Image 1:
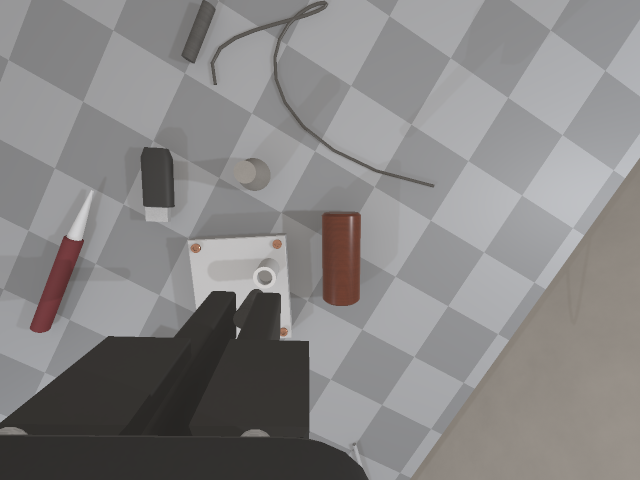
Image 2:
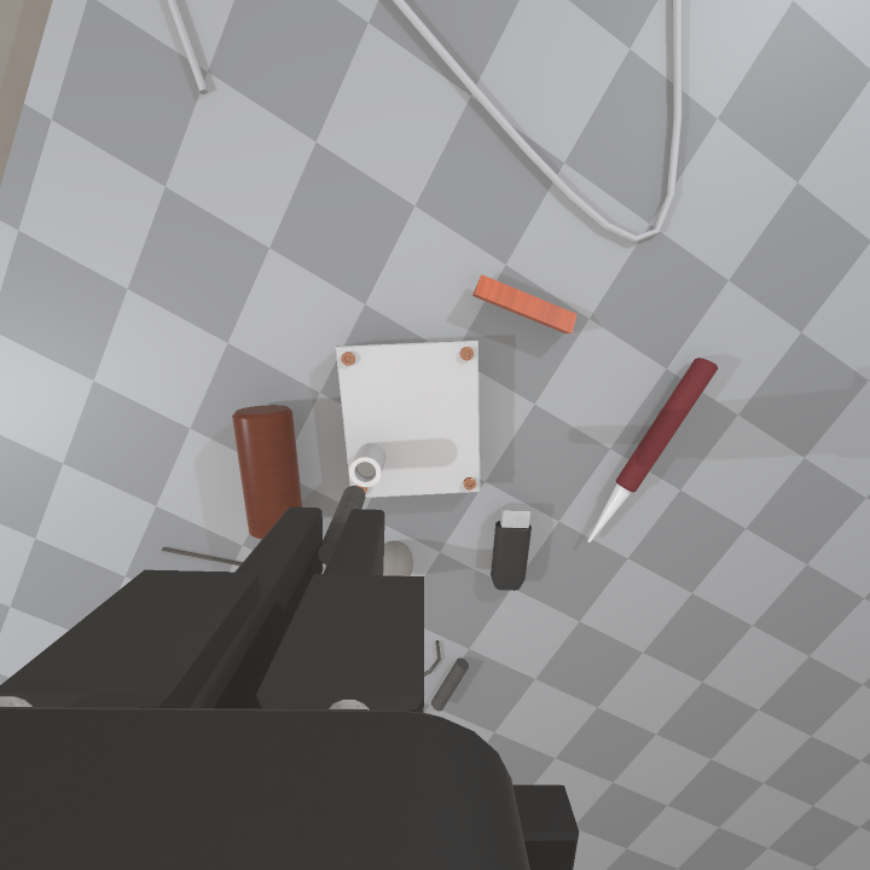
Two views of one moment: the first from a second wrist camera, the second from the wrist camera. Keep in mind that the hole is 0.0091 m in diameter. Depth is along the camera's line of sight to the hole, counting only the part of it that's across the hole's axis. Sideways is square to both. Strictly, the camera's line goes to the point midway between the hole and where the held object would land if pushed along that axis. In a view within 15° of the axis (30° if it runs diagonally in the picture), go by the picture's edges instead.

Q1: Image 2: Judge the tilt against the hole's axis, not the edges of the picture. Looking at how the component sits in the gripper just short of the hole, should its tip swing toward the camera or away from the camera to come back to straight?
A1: Its tip should swing 6° away from the camera.
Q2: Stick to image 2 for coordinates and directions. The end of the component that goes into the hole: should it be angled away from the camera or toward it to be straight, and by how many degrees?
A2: Away from the camera, 6°
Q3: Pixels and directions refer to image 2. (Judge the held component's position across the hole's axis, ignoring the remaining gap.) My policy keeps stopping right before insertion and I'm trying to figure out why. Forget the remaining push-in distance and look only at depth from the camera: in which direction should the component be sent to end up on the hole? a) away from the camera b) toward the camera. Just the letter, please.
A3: a
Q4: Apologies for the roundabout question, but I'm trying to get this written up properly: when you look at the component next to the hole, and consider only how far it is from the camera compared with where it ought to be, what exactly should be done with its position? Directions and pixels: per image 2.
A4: Move it farther from the camera
